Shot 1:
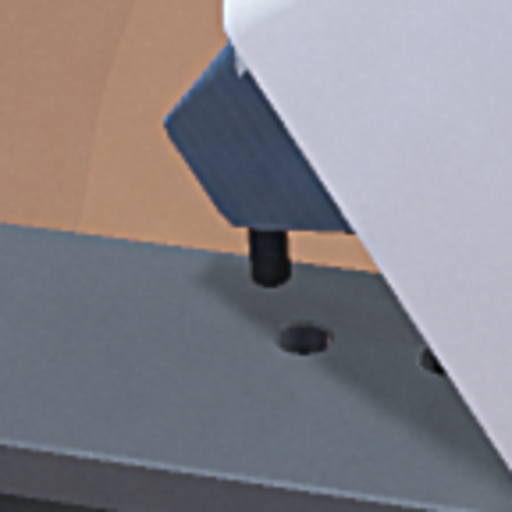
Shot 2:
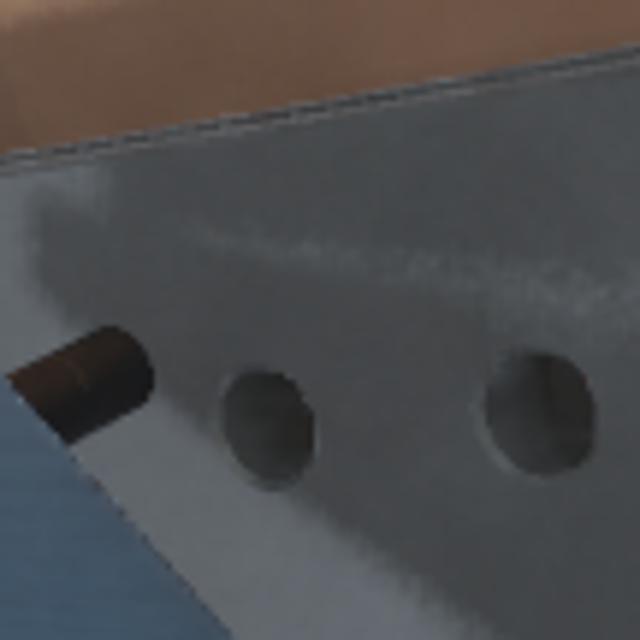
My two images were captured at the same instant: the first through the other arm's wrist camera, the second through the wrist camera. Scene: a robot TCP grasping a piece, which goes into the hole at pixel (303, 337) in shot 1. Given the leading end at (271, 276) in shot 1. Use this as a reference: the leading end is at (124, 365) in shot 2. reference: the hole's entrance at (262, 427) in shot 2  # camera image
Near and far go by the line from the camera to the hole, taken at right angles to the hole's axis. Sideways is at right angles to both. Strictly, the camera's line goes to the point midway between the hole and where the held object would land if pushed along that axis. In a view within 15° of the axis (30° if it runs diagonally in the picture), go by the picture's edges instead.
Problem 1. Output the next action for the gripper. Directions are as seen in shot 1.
Swing the piece's rear end 5° right and 6° to the far side, pivoting on its leading end. Shift the piece 3 mm right and 5 mm to the near side. Then push it straight in.

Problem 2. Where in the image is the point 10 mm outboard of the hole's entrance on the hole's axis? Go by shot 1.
(306, 252)

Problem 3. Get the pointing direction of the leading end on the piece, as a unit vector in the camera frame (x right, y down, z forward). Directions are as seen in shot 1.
[0.11, 0.64, 0.76]

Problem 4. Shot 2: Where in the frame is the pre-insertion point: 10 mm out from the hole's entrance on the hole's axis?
(122, 488)

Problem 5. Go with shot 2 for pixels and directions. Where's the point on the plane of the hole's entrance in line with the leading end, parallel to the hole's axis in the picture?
(177, 346)

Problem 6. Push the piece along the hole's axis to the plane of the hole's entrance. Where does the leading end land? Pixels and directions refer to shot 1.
(270, 308)

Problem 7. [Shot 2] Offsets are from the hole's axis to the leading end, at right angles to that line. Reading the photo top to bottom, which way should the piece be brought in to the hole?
Toward the bottom

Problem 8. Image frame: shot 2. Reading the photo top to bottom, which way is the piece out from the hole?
Toward the top
